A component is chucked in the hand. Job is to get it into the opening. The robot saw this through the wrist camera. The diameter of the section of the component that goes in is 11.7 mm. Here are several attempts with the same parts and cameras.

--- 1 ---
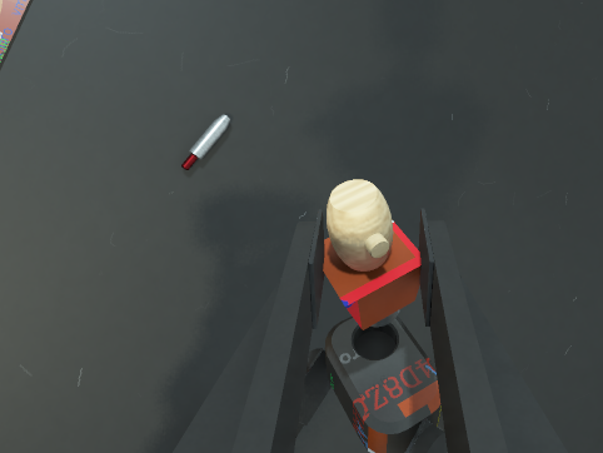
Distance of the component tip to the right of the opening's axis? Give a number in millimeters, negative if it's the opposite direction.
0.7

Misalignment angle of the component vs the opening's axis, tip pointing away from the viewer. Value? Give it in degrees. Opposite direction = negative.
1

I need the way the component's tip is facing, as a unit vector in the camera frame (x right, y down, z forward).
[0.09, 0.78, 0.62]

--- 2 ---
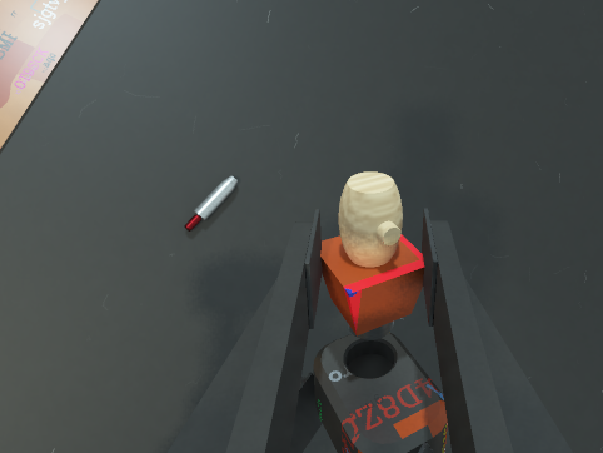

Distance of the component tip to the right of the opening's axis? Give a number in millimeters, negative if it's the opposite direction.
0.0

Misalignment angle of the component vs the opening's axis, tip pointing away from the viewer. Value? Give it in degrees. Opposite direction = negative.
0

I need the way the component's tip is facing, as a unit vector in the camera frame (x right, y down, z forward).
[-0.04, 0.91, 0.42]

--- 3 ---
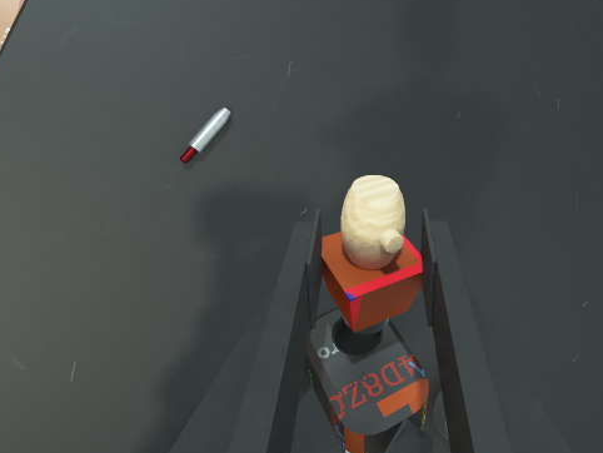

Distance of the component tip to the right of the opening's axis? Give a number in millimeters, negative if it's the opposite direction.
2.5

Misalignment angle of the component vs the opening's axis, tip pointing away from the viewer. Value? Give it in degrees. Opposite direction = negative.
-5

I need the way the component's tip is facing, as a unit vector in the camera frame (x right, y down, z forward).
[-0.09, 0.85, 0.52]

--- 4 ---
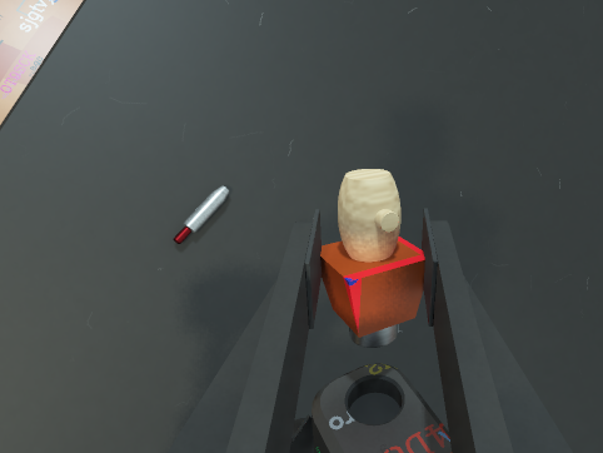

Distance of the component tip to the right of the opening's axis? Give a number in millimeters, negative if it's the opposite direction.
-0.3

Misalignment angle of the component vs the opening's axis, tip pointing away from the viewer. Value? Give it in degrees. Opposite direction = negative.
-12

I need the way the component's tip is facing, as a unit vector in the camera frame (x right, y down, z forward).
[0.02, 0.97, 0.23]

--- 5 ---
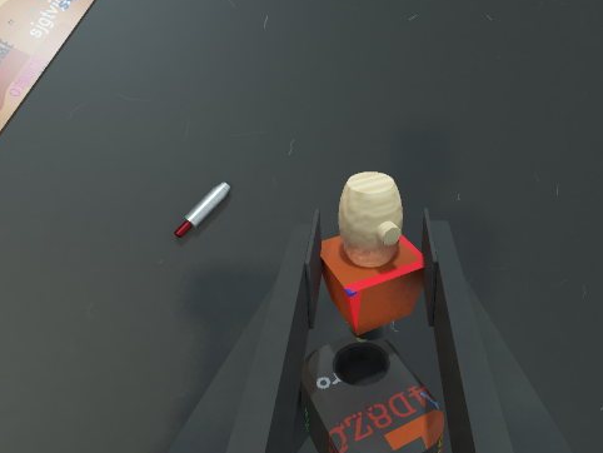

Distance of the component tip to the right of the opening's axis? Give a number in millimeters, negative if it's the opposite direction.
2.1

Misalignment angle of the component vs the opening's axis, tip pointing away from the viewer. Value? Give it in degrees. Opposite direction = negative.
2

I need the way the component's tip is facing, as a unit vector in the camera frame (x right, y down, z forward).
[-0.04, 0.91, 0.42]

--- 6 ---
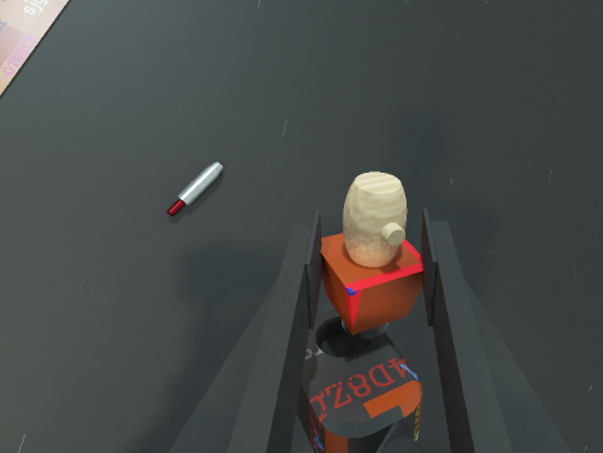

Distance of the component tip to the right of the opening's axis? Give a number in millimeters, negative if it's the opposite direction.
5.2

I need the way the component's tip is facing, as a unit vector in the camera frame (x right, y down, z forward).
[-0.11, 0.90, 0.42]

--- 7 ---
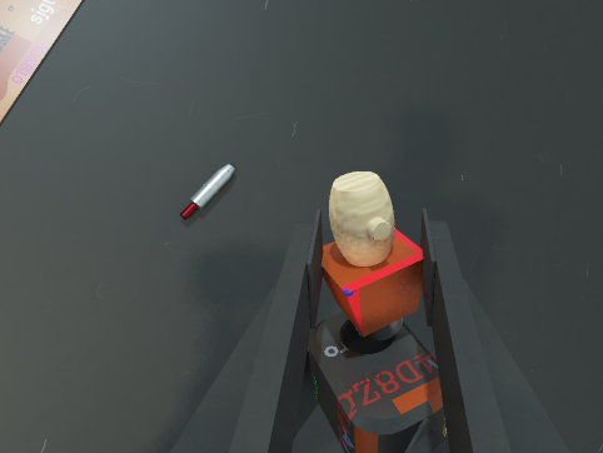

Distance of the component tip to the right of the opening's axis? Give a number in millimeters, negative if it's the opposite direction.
2.8

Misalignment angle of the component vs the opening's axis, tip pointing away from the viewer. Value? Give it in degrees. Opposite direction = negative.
-2

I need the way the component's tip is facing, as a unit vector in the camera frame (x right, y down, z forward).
[0.11, 0.91, 0.39]

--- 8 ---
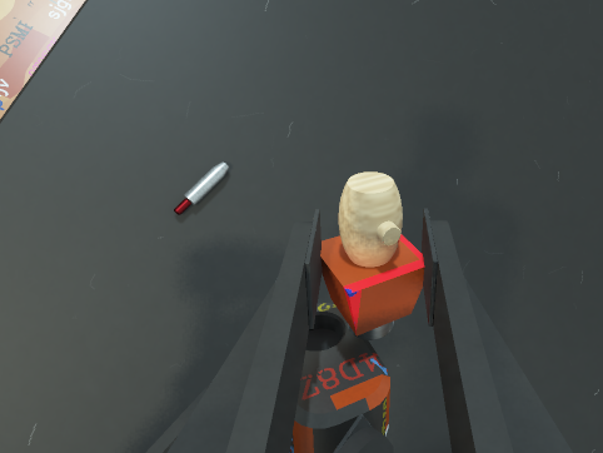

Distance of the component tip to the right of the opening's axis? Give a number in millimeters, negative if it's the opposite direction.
13.0

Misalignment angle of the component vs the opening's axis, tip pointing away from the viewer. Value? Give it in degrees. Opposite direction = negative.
0

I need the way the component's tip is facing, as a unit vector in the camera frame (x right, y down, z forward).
[-0.04, 0.91, 0.42]
